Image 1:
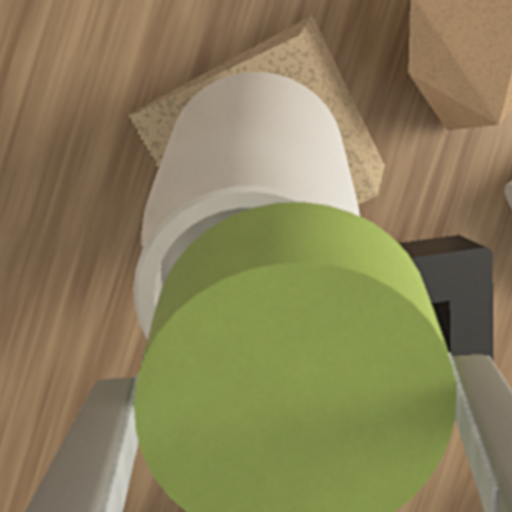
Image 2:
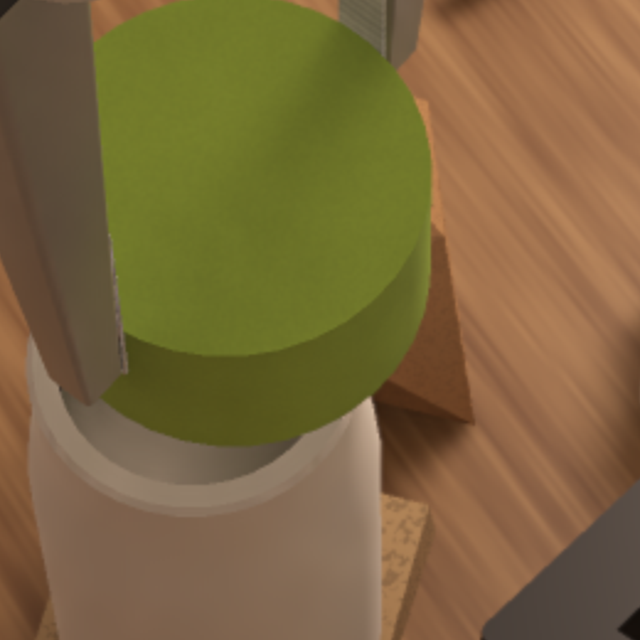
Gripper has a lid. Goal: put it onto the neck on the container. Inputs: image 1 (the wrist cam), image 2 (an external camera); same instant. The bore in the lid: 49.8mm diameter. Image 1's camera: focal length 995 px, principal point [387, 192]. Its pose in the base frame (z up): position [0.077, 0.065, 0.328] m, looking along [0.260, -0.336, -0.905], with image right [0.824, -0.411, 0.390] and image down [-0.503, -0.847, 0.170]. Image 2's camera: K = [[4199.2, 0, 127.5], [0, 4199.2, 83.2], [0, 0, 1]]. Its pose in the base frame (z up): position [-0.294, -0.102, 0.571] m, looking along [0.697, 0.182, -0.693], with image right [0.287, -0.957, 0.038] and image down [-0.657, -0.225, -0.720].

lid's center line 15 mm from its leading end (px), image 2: [232, 220]
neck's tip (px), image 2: [194, 357]
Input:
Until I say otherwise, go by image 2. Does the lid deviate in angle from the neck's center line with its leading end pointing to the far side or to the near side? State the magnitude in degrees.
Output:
0 degrees
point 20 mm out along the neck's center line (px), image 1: [248, 339]
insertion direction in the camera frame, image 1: [-0.11, -0.32, 0.94]
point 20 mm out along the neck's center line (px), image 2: [188, 296]
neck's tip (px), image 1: [250, 295]
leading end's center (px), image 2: [235, 268]
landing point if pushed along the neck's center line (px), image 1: [292, 297]
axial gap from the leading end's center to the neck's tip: 15.5 mm
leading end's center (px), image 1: [294, 331]
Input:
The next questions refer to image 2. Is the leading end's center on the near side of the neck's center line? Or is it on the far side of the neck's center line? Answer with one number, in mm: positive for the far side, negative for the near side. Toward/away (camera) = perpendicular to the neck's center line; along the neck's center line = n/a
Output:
5.7
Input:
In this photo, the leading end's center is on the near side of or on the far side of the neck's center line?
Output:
far side
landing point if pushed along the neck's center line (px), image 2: [239, 316]
